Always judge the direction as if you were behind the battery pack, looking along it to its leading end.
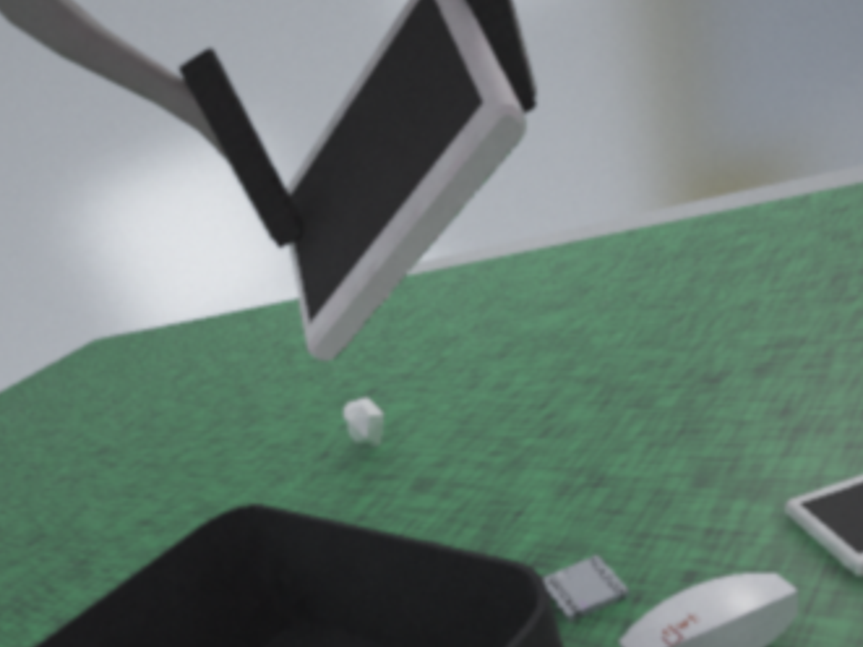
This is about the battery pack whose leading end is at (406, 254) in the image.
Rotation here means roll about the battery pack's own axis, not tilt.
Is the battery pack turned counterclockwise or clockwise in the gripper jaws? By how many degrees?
clockwise, 26 deg
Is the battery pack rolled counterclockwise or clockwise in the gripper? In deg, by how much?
clockwise, 26 deg
